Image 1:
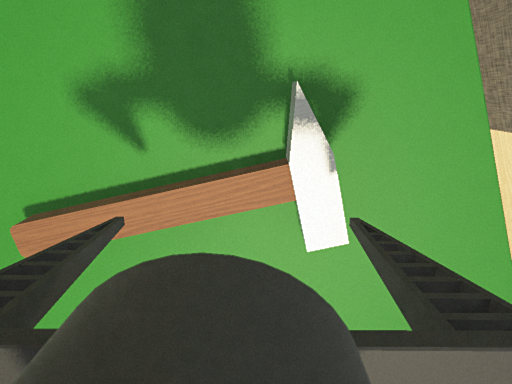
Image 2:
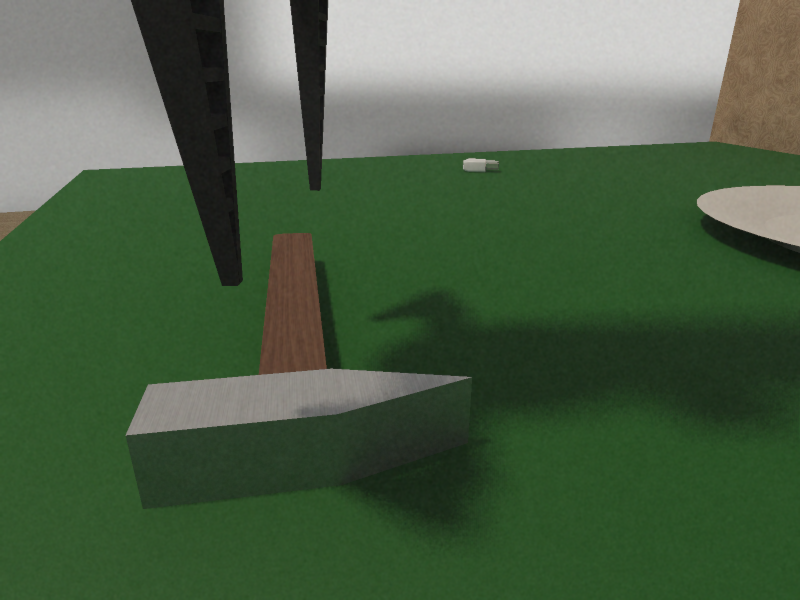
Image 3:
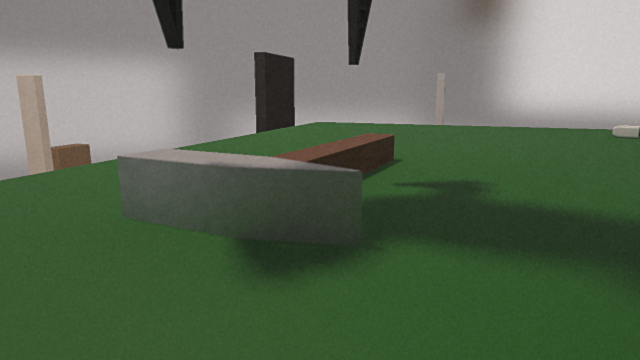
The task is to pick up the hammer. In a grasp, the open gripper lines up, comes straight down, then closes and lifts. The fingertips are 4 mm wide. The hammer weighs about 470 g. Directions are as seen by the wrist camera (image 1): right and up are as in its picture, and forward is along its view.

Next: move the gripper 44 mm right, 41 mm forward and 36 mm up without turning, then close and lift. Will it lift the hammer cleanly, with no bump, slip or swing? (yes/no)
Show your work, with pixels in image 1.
Open fingertips: [224, 155] and [404, 156]
Their height above the table: 17 mm
Way in: clear.
The fingers overlap it by 9 mm from their tips.
Width at the pads: 26 mm
Once gripped, the pads press on it about 10° from head-on.
Weight: about 470 g
Center of mass: [295, 183], 20 mm horizontally from the middle of where it's gripped
The pads can hold that.
Answer: yes

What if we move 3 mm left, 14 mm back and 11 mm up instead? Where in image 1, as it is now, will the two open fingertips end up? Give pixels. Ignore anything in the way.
[105, 198] and [351, 199]

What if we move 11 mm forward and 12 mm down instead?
[133, 242] and [344, 243]
